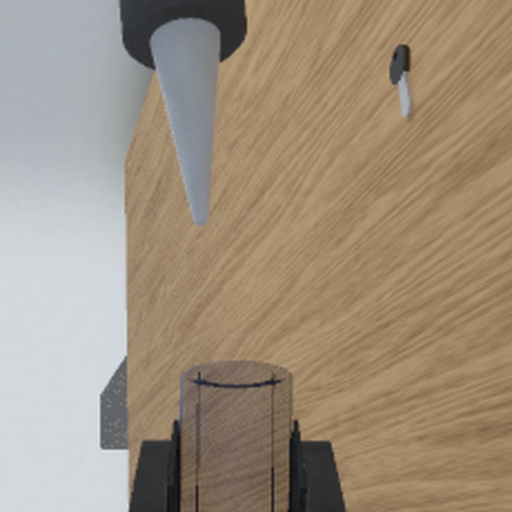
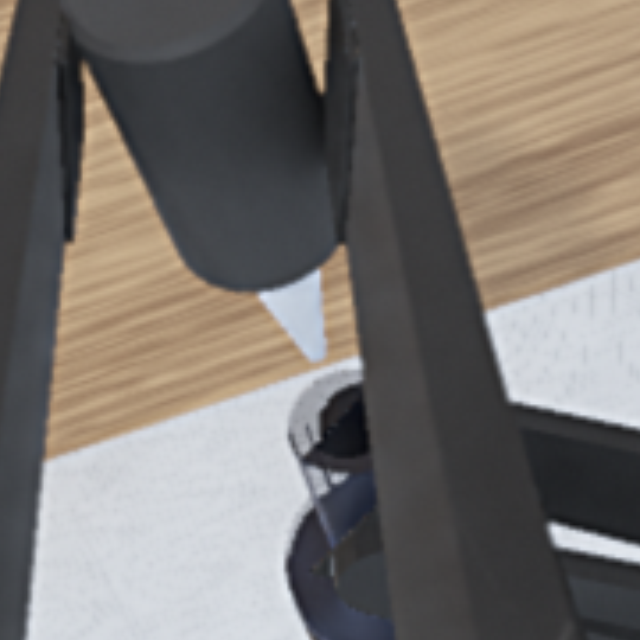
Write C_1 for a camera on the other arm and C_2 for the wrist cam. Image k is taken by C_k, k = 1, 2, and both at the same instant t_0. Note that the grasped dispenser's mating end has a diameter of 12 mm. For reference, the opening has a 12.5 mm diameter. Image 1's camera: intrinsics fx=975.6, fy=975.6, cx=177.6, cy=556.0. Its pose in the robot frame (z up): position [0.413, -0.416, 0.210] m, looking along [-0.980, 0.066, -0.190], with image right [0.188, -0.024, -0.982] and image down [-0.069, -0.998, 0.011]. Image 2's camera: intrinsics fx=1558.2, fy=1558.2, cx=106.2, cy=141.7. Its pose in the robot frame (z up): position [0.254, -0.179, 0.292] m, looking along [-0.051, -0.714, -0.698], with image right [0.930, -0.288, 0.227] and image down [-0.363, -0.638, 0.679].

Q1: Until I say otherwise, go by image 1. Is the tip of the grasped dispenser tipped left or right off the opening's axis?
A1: right

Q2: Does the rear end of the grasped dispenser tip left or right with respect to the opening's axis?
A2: left
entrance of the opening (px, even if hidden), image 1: [236, 375]
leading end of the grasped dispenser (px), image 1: [201, 222]
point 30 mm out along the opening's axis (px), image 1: [237, 197]
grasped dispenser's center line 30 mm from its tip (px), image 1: [186, 50]
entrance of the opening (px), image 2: [349, 421]
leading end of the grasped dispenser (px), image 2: [316, 353]
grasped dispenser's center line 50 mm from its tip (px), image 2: [225, 123]
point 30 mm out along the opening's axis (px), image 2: [305, 297]
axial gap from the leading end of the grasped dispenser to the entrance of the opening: 26 mm
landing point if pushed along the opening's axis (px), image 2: [353, 457]
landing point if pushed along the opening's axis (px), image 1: [199, 374]
